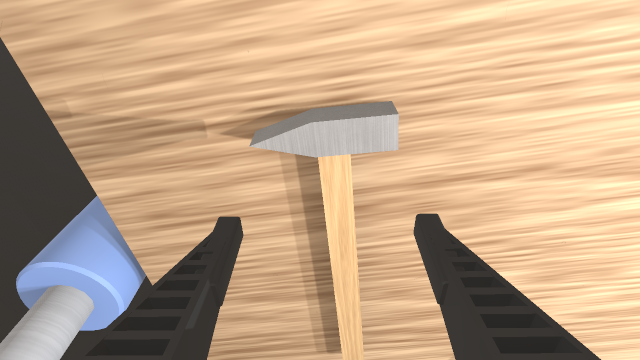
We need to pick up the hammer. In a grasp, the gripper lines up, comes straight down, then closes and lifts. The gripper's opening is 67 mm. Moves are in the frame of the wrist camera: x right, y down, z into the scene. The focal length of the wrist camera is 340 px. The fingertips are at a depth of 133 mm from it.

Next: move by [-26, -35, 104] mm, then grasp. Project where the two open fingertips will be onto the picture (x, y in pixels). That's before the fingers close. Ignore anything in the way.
[239, 155] and [335, 153]

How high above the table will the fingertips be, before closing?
7 mm

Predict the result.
A finger hits the hammer on the way in.
